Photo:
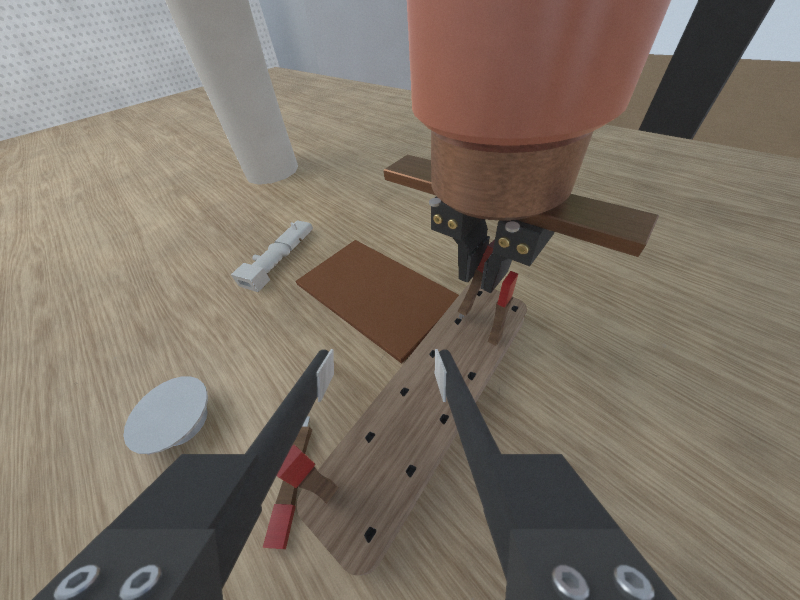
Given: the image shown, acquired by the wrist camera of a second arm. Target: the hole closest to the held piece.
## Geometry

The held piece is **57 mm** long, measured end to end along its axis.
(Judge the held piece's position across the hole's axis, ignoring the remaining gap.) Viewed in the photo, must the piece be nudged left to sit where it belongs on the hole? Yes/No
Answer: Yes

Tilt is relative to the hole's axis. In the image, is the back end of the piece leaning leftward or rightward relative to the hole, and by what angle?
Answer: Rightward, 13°

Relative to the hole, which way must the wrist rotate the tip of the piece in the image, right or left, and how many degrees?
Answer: Right, 13 degrees

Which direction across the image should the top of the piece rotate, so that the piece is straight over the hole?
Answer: Left

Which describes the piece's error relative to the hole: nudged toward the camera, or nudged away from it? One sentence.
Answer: It's nudged away from the camera.

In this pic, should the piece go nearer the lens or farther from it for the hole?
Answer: Nearer

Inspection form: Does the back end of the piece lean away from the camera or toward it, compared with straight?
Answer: The back end leans 5° away from the camera.

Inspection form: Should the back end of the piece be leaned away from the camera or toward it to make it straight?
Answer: The back end should be leaned 5° toward the camera.
